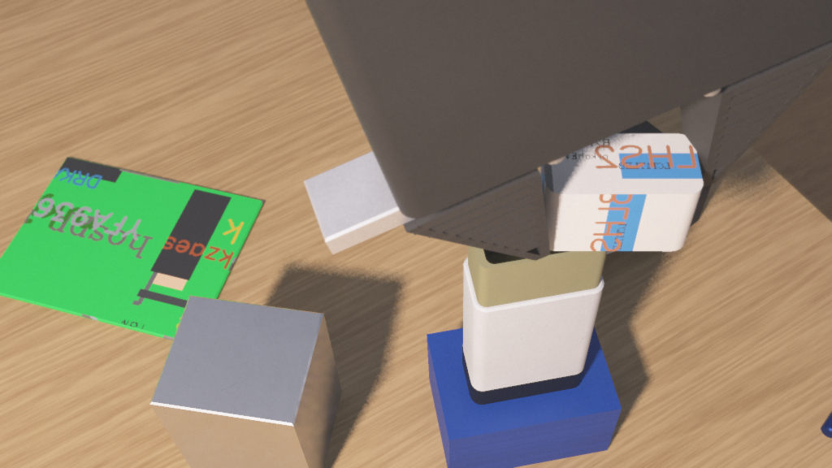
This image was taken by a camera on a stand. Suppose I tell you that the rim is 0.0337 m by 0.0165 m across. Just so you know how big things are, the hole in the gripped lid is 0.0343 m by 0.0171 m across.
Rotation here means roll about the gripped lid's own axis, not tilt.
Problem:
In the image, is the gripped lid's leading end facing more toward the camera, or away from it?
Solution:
Away

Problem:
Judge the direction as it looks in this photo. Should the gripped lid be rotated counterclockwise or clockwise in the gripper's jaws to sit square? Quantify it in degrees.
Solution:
Counterclockwise, 20 degrees
